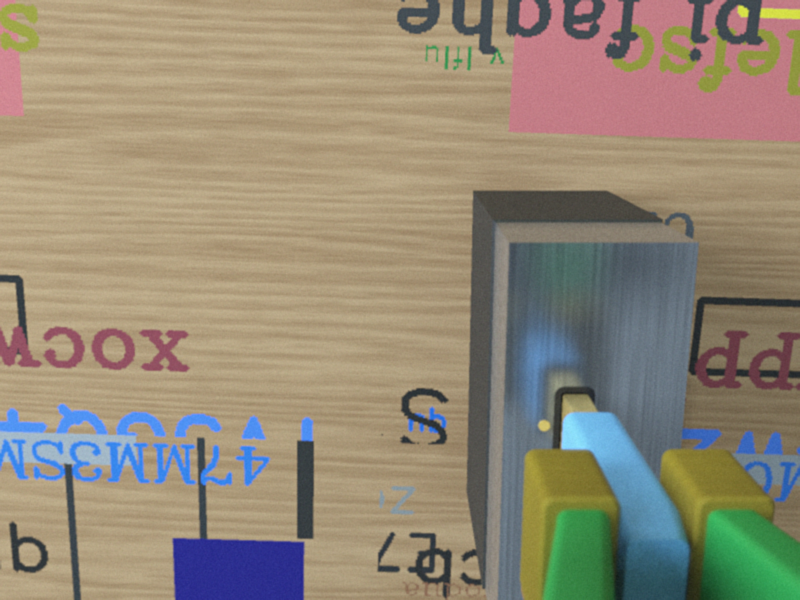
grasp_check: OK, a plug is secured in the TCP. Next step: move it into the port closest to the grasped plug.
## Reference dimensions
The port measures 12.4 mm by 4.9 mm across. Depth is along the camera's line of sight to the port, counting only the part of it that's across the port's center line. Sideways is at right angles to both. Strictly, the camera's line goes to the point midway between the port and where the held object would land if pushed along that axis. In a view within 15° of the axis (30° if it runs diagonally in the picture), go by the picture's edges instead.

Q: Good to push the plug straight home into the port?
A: Yes. It's lined up and straight, so push it straight in.
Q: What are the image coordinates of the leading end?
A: (573, 425)
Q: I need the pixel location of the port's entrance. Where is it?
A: (573, 425)
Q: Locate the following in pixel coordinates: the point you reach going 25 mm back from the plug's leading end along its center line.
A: (606, 490)
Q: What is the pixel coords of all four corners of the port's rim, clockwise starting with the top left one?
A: (561, 392), (588, 392), (585, 457), (558, 457)
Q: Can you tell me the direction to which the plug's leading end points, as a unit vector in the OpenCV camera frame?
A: [0.00, -0.25, 0.97]
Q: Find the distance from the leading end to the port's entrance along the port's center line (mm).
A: 0.2 mm
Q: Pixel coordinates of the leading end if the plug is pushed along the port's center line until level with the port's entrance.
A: (573, 425)
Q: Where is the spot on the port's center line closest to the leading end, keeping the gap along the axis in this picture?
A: (573, 425)
